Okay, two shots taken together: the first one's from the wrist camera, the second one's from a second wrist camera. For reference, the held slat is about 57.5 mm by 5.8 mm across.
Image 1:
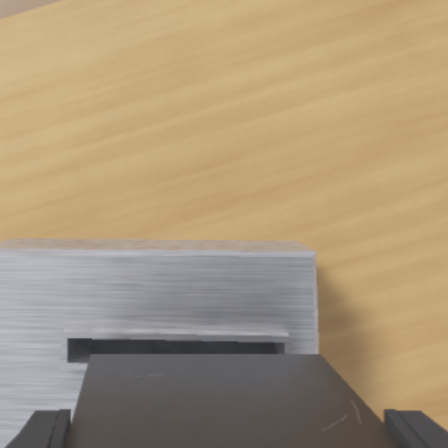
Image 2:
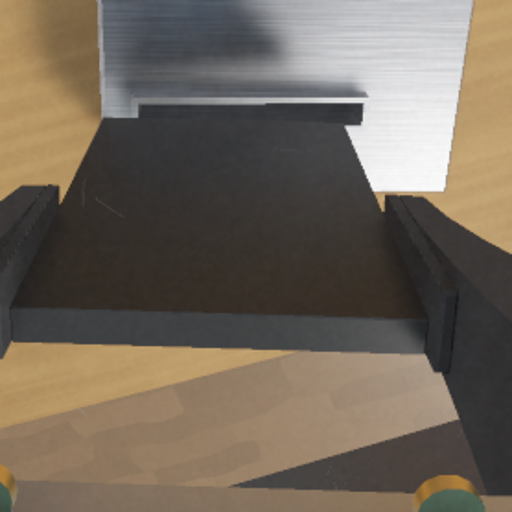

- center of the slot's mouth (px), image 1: (174,352)
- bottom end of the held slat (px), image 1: (205,366)
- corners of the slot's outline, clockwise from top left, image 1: (67,338), (284,342), (285,367), (66,362)
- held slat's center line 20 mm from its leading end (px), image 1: (214,394)
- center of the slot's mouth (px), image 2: (251,115)
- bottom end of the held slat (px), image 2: (223,131)
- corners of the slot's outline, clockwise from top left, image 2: (137,103), (364,103), (361,126), (138,127)
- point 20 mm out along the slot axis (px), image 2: (261,149)
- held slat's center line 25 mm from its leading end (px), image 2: (221,178)
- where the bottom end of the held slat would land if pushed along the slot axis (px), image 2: (220,113)
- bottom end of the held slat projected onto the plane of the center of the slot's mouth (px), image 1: (204,354)
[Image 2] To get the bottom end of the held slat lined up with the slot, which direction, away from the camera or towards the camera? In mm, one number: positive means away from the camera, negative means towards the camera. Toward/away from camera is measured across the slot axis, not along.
2.2
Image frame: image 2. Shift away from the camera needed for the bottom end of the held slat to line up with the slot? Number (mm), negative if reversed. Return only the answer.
2.2
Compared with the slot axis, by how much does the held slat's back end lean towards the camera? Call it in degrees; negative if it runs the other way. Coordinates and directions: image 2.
2.8
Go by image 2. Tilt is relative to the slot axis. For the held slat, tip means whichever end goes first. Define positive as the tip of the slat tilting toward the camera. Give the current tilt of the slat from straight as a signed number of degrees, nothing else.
-2.8
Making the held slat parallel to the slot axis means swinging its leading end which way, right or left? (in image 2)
left
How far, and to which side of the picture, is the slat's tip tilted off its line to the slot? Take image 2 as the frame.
4.0° to the right
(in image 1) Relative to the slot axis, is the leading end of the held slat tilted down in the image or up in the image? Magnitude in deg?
1.8 degrees up
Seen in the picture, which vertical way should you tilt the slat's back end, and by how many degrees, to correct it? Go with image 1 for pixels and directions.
Up, 1.8°
